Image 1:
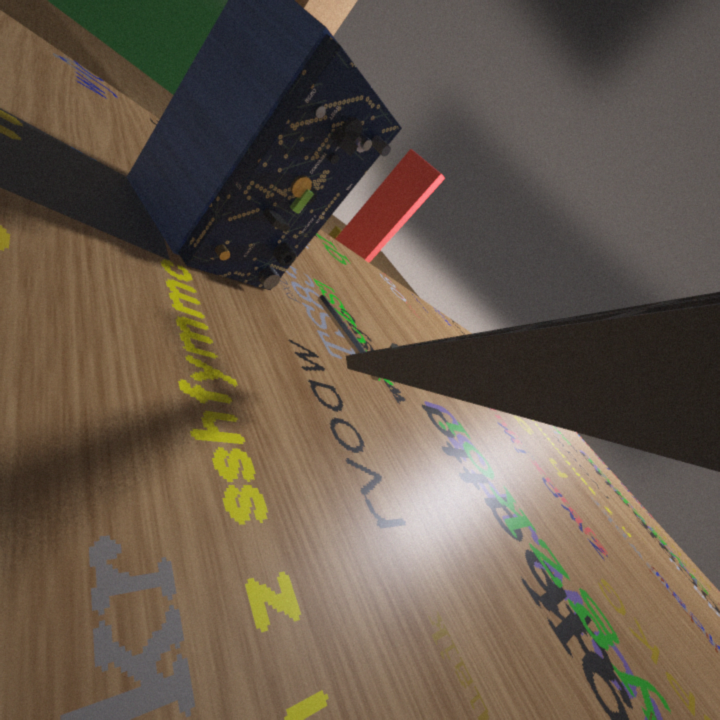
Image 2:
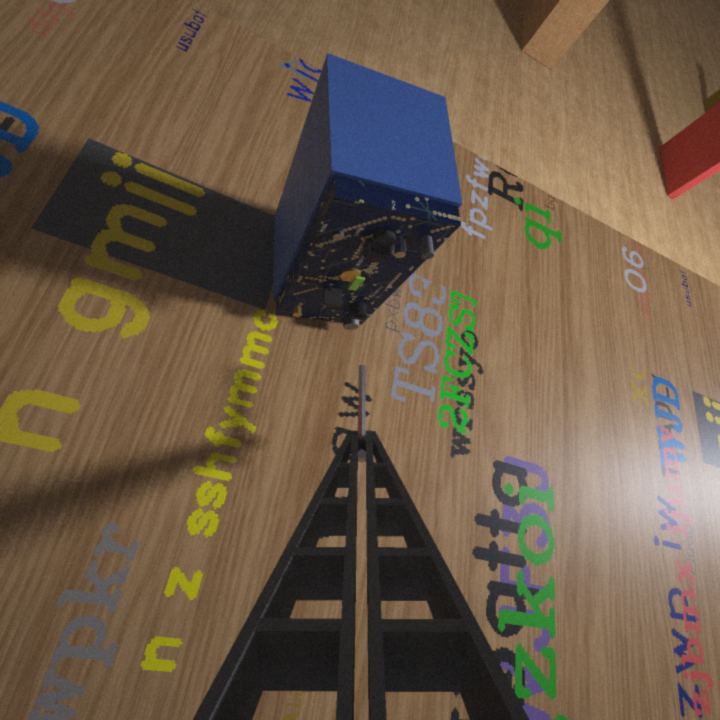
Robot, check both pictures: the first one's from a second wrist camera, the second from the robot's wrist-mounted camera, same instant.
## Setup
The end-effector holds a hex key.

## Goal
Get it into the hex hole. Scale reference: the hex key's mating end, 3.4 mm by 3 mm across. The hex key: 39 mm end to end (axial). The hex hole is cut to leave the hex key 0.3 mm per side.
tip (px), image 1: (320, 297)
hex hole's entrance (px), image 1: (288, 258)
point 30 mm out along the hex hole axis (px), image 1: (329, 312)
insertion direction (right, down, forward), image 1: [-0.56, -0.74, 0.36]
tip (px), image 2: (362, 365)
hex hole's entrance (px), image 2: (358, 316)
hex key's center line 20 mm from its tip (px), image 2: (361, 413)
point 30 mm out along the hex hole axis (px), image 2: (361, 382)
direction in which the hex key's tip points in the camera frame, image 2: [0.00, -0.94, 0.34]
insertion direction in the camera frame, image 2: [-0.05, -0.95, 0.31]
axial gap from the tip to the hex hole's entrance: 23 mm
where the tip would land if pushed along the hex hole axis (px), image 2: (359, 315)
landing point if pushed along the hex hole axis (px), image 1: (289, 257)

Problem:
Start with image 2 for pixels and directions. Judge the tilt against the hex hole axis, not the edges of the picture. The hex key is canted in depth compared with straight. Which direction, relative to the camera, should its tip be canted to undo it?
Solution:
Toward the camera

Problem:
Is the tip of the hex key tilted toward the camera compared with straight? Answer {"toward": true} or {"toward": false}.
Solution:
{"toward": false}

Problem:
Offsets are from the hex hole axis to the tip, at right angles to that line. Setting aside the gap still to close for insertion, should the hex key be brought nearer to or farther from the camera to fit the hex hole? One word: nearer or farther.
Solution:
farther

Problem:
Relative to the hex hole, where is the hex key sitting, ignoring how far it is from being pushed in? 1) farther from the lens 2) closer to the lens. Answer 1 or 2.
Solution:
2

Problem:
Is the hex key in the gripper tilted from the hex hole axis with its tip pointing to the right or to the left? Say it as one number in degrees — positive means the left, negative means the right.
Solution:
-3

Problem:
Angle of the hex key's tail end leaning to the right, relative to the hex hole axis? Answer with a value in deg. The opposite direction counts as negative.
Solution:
-3

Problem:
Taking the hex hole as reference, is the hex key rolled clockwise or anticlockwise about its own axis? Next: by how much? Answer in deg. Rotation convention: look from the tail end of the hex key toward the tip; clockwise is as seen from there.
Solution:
Can't tell exactly from this view: somewhere between 10° anticlockwise and 42° anticlockwise. I'd look again from closer, or from another side.
